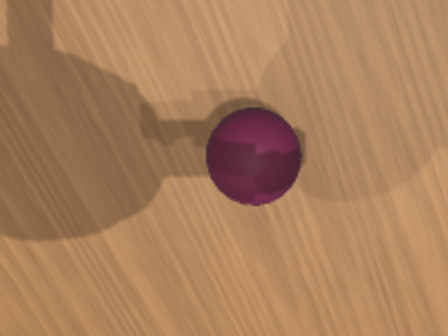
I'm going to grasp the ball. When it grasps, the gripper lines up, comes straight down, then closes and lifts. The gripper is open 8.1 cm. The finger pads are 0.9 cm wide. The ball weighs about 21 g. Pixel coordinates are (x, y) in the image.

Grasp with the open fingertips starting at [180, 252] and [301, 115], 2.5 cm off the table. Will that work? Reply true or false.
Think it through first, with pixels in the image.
Way in: clear.
The fingers overlap it by 1.6 cm from their tips.
Width at the pads: 3.8 cm
Once gripped, the pads press on it about 10° from head-on.
Weight: about 21 g
Center of mass: [253, 157], 0.3 cm horizontally from the middle of where it's gripped
The pads can hold that.
Answer: true
